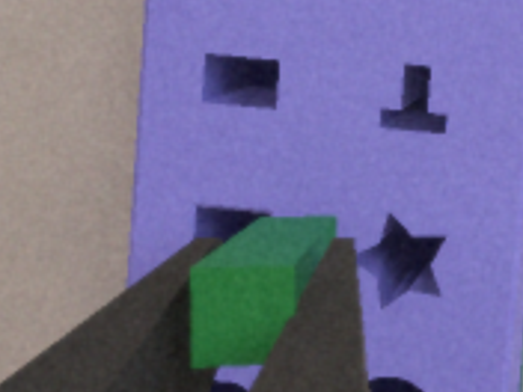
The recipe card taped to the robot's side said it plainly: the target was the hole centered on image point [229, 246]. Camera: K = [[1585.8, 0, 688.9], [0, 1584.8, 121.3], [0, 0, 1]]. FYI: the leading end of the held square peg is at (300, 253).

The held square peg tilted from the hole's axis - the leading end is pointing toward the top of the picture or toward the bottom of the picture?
Down
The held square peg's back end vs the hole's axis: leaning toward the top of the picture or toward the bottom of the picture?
Up
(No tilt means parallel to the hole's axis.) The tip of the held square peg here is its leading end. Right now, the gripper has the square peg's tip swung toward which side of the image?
Left
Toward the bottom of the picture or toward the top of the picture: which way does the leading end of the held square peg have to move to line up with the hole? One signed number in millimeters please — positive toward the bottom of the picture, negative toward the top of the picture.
0
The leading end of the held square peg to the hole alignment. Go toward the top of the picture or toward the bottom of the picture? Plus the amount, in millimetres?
0 mm
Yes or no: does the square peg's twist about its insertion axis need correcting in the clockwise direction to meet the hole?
Yes
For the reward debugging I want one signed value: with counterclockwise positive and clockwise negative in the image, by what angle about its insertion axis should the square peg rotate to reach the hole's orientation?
-6°
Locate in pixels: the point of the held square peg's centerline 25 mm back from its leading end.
(279, 275)
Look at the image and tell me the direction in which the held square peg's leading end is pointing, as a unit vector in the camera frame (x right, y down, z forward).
[-0.14, -0.03, 0.99]
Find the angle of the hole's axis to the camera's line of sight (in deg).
18
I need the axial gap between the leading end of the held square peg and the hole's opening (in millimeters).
8
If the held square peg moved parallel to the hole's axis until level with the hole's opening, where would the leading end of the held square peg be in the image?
(311, 243)
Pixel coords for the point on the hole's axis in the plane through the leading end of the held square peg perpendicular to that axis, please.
(215, 256)
